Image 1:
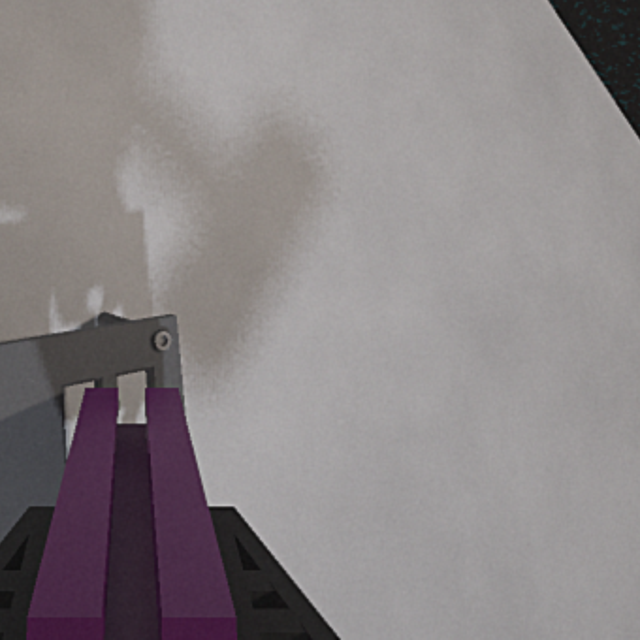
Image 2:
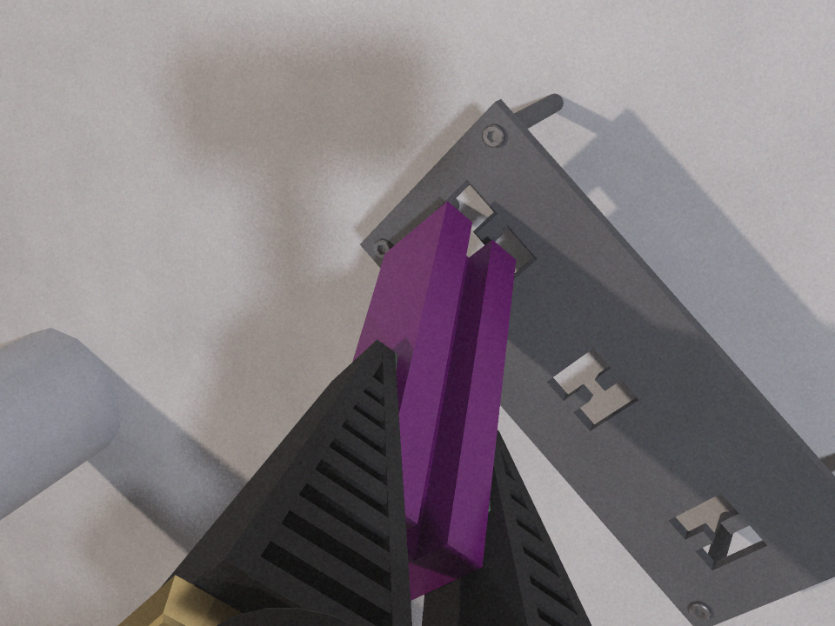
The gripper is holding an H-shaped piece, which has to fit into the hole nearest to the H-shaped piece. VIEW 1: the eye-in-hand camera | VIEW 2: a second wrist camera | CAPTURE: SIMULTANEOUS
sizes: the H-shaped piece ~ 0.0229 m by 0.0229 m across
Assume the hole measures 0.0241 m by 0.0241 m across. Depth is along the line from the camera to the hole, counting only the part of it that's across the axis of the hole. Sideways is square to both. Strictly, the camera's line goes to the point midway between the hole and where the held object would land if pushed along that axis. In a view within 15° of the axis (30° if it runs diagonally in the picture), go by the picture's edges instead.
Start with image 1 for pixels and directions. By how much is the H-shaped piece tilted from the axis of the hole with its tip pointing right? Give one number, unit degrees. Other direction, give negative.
24
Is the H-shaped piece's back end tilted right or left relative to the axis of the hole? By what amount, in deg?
left, 24°
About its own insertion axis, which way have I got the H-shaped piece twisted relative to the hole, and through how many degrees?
Clockwise, through 5 degrees.
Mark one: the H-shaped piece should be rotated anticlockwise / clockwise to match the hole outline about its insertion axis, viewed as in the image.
anticlockwise
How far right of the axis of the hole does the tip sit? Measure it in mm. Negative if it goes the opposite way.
1.6
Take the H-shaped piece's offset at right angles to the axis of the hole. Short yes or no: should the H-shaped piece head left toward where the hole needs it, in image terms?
Yes
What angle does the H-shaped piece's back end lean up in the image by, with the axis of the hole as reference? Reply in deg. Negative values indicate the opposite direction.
-2
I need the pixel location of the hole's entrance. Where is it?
(112, 430)
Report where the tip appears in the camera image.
(131, 438)
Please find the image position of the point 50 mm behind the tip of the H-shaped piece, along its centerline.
(131, 553)
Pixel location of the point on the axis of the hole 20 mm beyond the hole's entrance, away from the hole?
(146, 456)
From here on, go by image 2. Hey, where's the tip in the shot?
(449, 256)
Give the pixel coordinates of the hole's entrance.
(468, 250)
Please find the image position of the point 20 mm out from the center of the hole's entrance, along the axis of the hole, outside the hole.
(433, 277)
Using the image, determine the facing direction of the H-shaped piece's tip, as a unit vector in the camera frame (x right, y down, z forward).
[0.16, -0.65, 0.75]
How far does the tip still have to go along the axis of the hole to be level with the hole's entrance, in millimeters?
8.5 mm
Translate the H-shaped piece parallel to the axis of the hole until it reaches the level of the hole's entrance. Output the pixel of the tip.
(464, 245)
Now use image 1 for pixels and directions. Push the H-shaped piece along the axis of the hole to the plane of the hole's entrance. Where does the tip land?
(118, 428)
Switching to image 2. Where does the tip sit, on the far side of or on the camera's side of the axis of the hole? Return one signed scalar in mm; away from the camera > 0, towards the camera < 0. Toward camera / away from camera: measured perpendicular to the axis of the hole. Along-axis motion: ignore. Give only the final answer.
0.2
